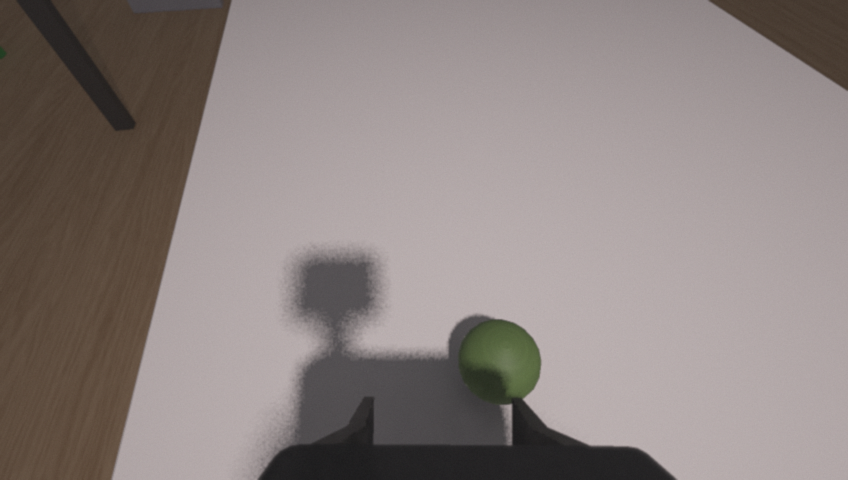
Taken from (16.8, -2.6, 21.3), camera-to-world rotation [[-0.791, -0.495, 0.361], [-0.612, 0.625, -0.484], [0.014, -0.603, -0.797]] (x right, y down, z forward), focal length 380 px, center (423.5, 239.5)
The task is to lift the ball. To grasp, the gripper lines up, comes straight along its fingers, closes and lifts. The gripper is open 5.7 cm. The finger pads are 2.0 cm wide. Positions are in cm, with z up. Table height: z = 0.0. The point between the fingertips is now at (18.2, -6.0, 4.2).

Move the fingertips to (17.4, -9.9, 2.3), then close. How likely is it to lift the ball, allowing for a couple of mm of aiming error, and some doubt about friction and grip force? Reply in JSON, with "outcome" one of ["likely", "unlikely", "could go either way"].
{"outcome": "likely"}

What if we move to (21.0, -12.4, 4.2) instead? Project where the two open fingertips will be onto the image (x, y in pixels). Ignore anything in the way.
(416, 279) and (525, 280)

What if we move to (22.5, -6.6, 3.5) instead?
(316, 352) and (435, 353)

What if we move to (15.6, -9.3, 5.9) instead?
(476, 382) and (619, 383)

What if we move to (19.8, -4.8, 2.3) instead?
(334, 429) and (459, 430)
